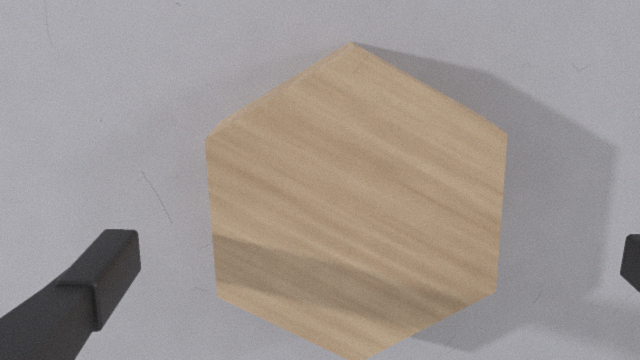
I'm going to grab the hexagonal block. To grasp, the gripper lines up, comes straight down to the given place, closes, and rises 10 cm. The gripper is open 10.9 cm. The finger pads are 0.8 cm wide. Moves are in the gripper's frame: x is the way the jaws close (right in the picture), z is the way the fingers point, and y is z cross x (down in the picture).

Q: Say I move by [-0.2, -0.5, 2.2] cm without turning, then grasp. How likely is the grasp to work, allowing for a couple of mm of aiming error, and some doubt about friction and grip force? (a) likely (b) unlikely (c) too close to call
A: a
